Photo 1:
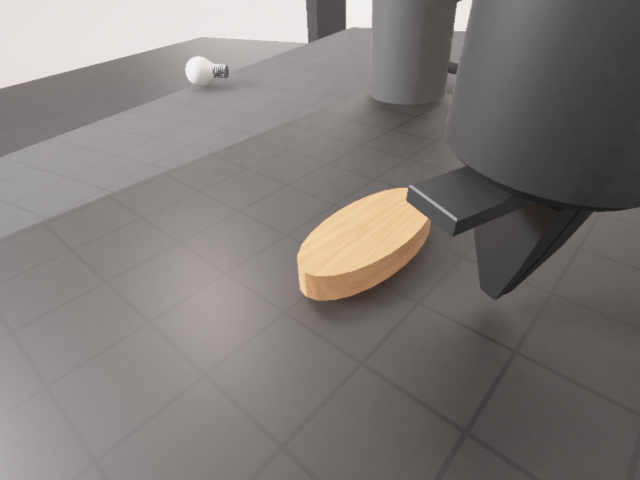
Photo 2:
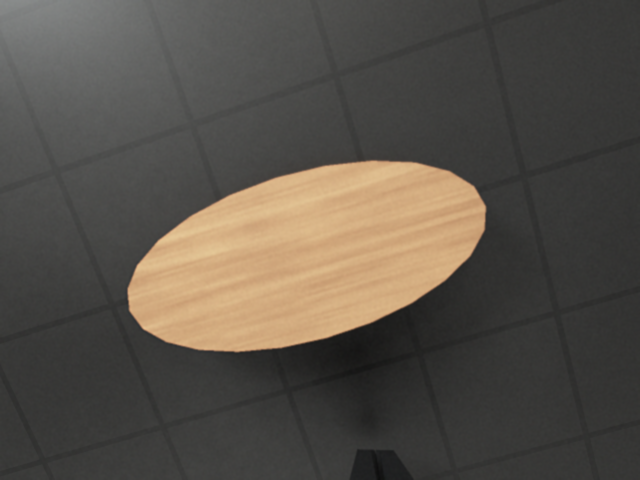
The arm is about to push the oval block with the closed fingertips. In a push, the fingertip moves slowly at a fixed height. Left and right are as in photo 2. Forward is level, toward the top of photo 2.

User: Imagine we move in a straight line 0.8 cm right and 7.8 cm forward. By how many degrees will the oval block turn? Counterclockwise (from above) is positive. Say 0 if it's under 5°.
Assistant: 36

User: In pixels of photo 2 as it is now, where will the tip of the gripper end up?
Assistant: [411, 176]

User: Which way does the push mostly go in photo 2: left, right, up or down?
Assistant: up

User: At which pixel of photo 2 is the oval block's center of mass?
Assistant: [303, 254]

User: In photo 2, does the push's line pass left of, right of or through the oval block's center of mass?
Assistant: Right of it

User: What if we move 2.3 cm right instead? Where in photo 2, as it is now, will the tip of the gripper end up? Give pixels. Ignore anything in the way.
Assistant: [456, 459]

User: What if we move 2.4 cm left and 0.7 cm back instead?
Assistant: [288, 479]

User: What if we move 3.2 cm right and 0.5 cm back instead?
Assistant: [487, 476]
